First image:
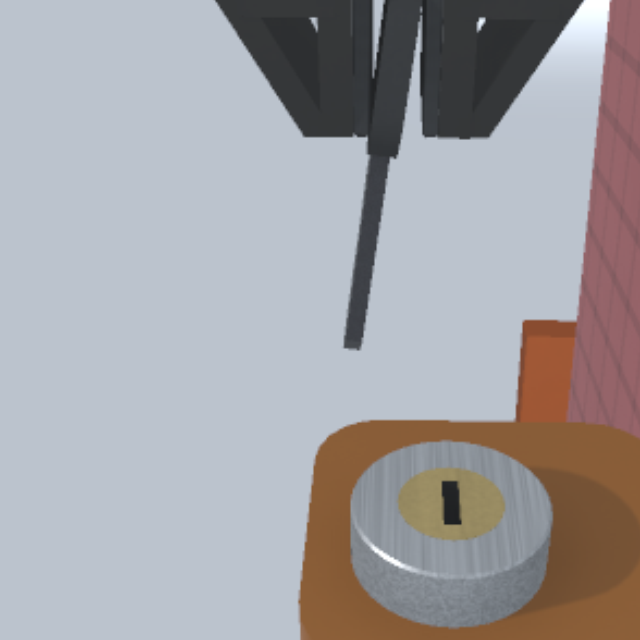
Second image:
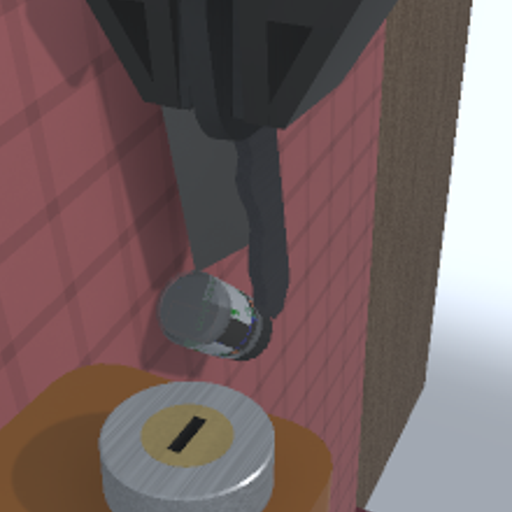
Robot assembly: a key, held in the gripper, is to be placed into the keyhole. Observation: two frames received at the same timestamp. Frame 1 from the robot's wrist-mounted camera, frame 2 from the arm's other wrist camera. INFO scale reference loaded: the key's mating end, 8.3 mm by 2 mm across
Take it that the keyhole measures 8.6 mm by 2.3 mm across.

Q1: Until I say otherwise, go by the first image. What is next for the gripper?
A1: Swing the key's back end 7° left, pivoting on its leading end. Move the key 13 mm right and 1 mm away from the camera. Then guide it straight in.
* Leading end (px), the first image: (352,343)
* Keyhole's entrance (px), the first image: (451,502)
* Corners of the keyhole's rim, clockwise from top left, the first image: (441,481), (458,481), (461,525), (443,524)
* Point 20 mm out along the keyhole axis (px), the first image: (458,379)
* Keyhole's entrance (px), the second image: (187,434)
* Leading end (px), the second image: (272,312)
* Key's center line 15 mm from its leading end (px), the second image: (261,209)
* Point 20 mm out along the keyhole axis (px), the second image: (184,326)
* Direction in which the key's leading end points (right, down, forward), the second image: [0.12, 0.86, 0.50]
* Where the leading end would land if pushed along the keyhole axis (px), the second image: (266,457)
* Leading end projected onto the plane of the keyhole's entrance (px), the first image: (353,506)

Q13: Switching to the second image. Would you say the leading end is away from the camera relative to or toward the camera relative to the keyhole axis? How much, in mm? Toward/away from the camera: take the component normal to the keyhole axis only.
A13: 5 mm toward

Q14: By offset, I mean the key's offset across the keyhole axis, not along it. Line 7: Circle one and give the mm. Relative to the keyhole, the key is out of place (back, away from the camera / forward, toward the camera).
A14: Forward, toward the camera, 5 mm
